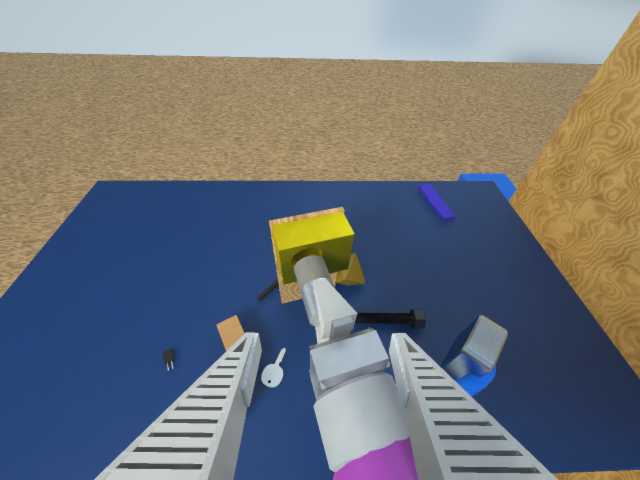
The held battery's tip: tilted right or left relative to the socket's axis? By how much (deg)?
0 deg
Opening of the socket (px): x=307, y=258
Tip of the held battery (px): x=309, y=265
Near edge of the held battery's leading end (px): x=306, y=256
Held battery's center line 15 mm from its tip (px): x=313, y=276
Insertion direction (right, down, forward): [-0.30, -0.72, 0.63]
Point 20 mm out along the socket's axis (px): x=312, y=273
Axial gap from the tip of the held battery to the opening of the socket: 8.9 mm
